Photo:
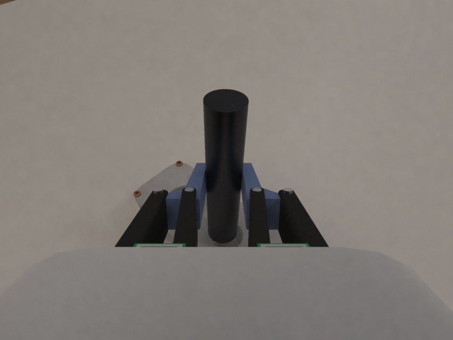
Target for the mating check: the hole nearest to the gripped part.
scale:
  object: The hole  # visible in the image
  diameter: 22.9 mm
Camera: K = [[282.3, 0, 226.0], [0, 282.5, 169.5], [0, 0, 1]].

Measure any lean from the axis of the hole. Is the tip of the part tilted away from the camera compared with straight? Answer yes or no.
no
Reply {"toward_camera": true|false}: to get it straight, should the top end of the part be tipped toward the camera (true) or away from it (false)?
{"toward_camera": true}
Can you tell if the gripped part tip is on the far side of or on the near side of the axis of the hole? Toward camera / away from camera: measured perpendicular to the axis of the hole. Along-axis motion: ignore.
Far side
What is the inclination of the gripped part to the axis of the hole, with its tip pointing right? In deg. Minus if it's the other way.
-1
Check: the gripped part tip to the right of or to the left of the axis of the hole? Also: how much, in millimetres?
Left, 3.6 mm
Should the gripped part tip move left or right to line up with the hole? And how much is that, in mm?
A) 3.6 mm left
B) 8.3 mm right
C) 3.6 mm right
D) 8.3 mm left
C
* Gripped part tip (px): (222, 230)
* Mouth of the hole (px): (227, 235)
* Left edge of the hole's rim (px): (212, 235)
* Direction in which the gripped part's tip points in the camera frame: [-0.02, 0.72, 0.69]
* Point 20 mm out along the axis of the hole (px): (227, 221)
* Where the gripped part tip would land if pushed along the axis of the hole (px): (222, 233)
